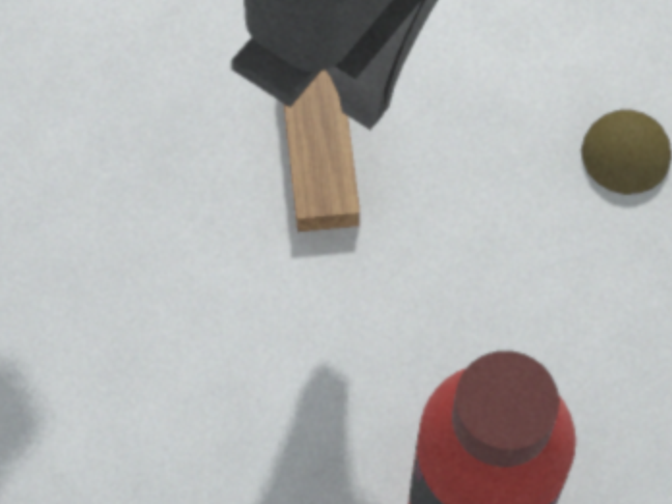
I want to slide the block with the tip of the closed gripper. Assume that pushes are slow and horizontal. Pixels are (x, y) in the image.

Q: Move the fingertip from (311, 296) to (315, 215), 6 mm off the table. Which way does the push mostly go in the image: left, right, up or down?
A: up

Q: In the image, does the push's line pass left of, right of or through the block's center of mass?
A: Through it

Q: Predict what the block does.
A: It slides along with almost no turn.
